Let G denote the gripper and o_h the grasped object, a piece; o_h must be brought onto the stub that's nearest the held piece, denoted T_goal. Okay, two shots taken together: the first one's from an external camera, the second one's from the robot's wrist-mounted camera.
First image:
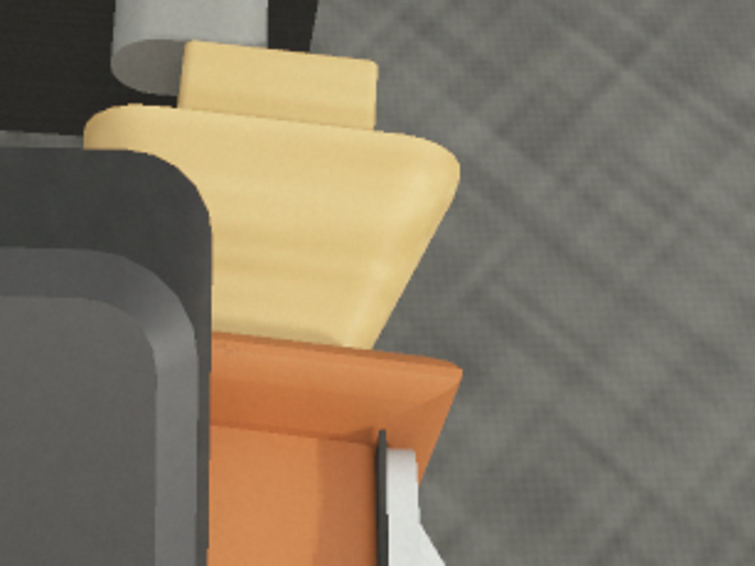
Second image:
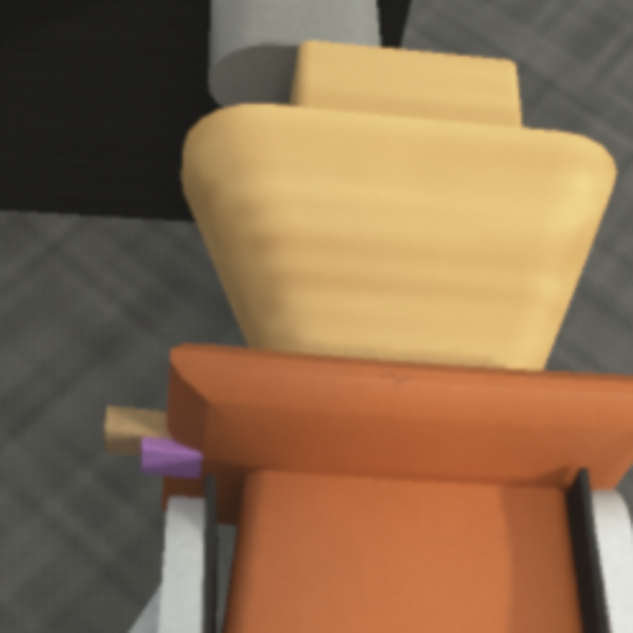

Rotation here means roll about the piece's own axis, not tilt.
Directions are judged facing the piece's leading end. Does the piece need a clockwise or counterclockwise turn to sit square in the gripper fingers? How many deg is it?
clockwise, 4°

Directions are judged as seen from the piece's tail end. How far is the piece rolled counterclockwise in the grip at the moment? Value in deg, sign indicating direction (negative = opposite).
-4

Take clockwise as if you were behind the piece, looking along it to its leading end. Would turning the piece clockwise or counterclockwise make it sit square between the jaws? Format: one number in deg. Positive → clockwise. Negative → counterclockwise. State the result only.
-4

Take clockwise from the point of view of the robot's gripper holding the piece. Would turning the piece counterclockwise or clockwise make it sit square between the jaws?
counterclockwise
